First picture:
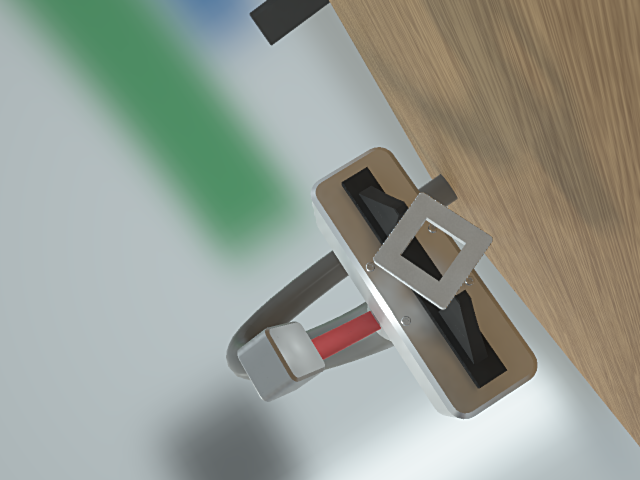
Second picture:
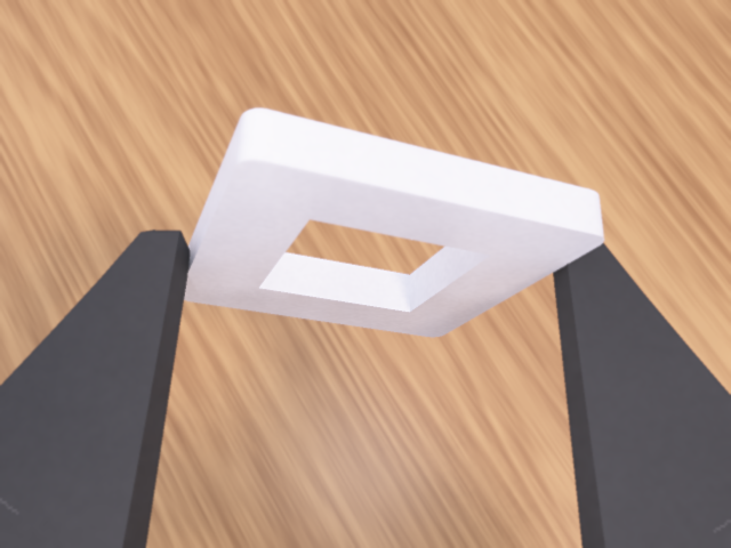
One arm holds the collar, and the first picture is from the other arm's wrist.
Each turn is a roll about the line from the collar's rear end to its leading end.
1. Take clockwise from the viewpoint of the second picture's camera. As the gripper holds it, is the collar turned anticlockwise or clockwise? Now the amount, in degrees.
Clockwise, 22°
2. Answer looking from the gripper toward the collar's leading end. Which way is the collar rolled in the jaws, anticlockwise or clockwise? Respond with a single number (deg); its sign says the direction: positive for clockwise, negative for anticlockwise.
22
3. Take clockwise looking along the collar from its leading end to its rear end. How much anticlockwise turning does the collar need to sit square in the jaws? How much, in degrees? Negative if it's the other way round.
-22
